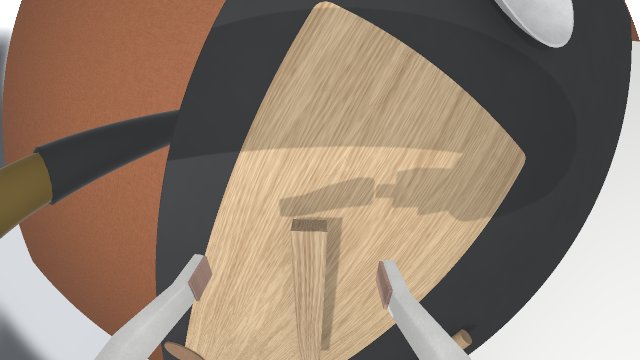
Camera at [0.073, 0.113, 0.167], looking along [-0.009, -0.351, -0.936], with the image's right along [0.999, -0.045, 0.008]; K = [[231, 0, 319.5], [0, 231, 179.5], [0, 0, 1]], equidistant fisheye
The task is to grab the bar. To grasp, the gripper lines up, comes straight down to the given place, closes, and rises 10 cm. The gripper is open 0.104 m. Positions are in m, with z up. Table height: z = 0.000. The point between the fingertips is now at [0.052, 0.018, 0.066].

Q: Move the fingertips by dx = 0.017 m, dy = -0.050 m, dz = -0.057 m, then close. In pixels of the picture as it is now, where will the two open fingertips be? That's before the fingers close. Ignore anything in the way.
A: [264, 266] and [376, 266]

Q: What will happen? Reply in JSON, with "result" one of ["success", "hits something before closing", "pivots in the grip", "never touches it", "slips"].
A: {"result": "success"}

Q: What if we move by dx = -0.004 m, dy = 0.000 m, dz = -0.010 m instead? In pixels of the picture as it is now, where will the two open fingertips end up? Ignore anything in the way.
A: [210, 255] and [368, 260]

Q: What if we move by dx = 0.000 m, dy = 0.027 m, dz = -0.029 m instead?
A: [215, 207] and [370, 209]

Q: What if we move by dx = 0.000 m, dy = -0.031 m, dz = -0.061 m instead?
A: [244, 247] and [359, 249]

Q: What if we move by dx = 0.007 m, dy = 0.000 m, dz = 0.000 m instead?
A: [219, 265] and [388, 269]

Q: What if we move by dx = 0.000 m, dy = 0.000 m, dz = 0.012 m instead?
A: [202, 277] and [380, 284]

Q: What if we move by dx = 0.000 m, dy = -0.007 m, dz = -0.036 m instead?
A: [229, 241] and [366, 244]

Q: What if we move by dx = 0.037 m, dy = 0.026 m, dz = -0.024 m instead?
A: [265, 210] and [424, 209]
